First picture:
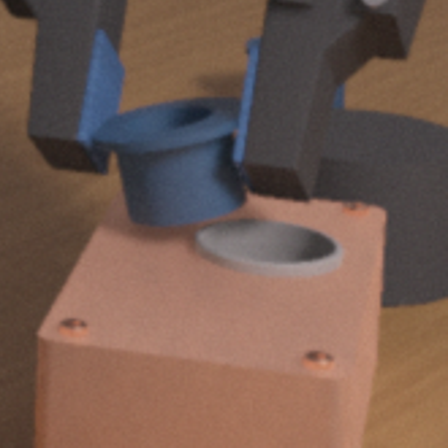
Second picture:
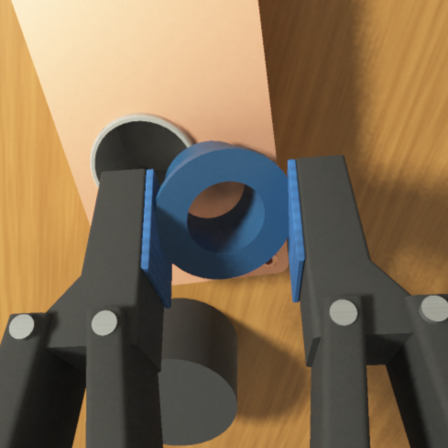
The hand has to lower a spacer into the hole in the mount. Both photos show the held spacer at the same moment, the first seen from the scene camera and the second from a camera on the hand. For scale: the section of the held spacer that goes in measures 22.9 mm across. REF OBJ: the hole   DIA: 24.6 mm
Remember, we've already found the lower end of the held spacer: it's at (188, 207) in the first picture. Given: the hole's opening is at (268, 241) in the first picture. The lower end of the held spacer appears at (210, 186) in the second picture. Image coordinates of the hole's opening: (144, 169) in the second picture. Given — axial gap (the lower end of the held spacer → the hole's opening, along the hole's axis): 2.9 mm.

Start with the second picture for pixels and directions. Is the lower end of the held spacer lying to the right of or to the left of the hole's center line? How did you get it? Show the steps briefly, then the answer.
Leading end at (210, 186), hole at (144, 169)
Gap along the axis ≈ 2.9 mm
Pushed straight in, it lands at (211, 181)
Its miss has a component of 67.4 px right
Scale that way ≈ 4.07 px/mm
Offset = 67.4 / 4.07 = 16.6 mm
=> right
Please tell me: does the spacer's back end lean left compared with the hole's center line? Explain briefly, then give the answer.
Leading end at (210, 186)
10 mm back along its center line: (218, 203)
If it were straight, that would be at (208, 205)
The difference has a component of 9.8 px right
At about 4.4 px/mm, that's 9.8 / 4.4 = 2.2 mm
Its back end leans asin(2.2 / 10) = 13° that way, so its leading end points left
=> no
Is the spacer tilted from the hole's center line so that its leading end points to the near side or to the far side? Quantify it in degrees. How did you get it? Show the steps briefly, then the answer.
Leading end at (210, 186)
10 mm back along its center line: (218, 203)
If it were straight, that would be at (208, 205)
The difference has a component of 4.0 px to the near side
At about 3.96 px/mm, that's 4.0 / 3.96 = 1.0 mm
Its back end leans asin(1.0 / 10) = 6° that way, so its leading end points to the far side
=> far side, 6 deg
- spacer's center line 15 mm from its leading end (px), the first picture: (172, 132)
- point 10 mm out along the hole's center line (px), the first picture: (271, 190)
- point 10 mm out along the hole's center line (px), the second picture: (137, 187)
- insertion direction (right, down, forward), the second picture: [0.04, -0.53, 0.85]
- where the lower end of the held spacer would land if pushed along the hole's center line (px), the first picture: (187, 222)
